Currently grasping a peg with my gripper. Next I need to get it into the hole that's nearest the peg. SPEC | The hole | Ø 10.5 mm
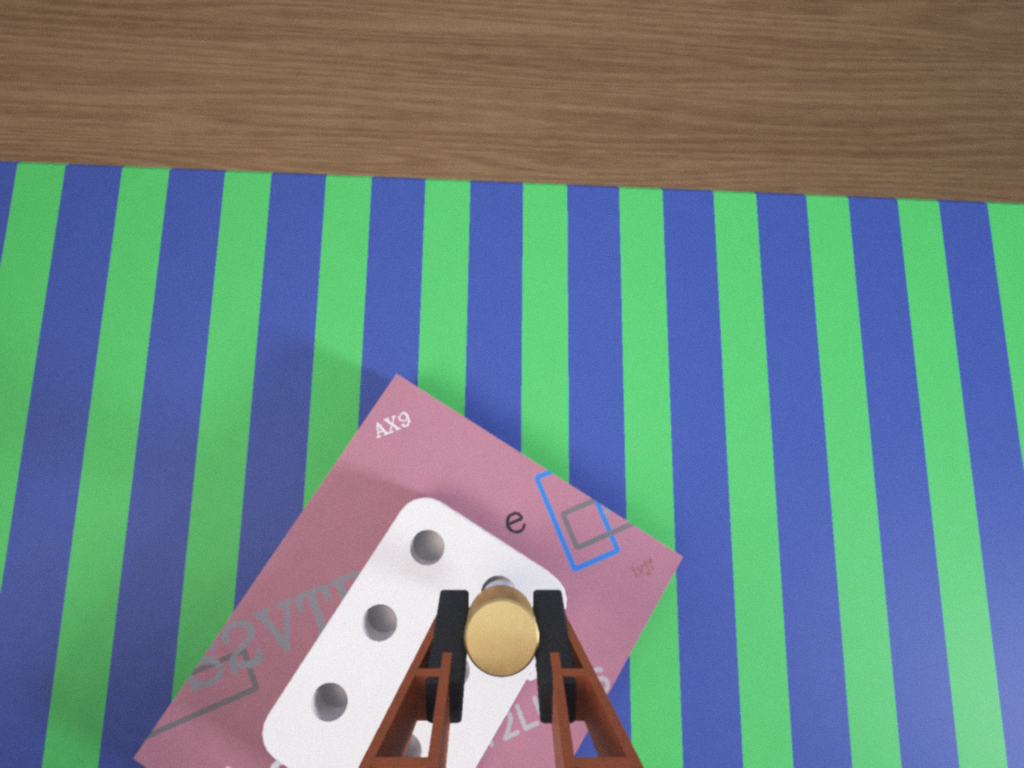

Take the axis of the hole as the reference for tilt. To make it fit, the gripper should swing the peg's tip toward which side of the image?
Left
